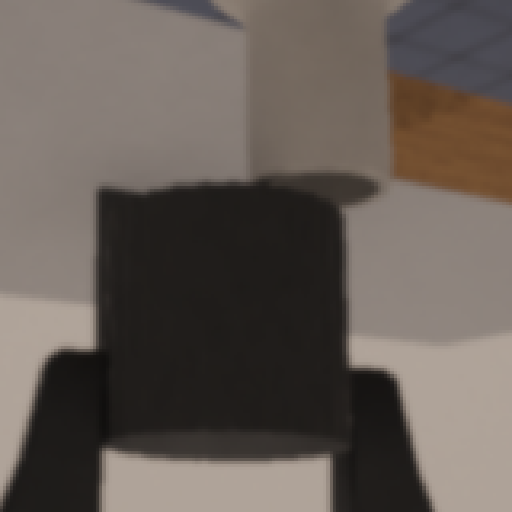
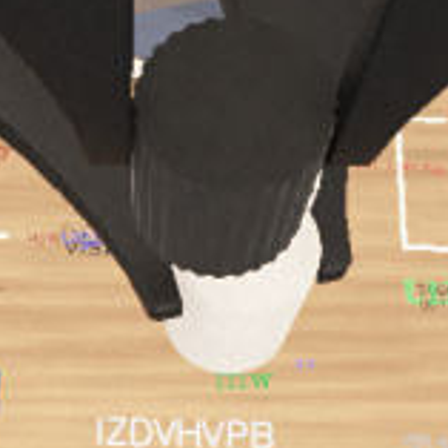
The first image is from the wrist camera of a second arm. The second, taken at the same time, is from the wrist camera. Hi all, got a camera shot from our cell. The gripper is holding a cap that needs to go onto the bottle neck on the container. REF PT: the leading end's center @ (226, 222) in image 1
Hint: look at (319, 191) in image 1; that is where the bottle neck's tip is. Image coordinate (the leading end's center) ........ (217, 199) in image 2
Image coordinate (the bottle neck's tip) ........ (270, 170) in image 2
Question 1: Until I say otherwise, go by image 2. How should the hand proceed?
Shift the cap 5.0 mm to the right and 6.2 mm away from the viewer. Then push it straight on.
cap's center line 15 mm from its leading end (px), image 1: (225, 404)
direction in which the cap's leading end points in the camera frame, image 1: [0.01, -0.96, 0.28]
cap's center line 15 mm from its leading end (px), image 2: (231, 122)
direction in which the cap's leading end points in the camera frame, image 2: [0.01, 0.30, 0.95]
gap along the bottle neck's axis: 1.7 mm
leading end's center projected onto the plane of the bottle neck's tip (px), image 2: (215, 206)
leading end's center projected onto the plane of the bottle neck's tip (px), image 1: (226, 202)

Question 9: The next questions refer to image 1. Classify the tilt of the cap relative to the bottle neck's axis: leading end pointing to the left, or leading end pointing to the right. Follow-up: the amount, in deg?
right, 0.6 degrees
